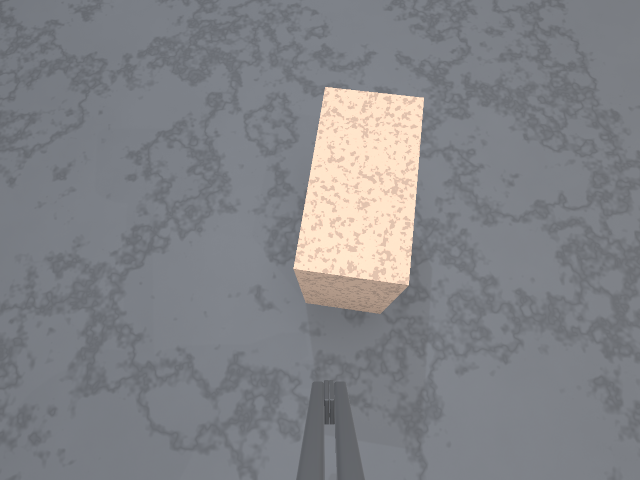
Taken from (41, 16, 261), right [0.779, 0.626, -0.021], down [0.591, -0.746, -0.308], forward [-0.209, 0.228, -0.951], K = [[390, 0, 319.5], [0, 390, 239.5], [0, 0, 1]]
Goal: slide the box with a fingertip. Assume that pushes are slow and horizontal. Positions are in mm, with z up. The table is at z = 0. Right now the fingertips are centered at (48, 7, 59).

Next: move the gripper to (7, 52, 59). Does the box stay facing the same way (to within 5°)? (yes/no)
no

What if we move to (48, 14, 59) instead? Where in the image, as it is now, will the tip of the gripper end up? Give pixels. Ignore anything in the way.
(338, 379)

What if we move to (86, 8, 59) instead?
(393, 443)
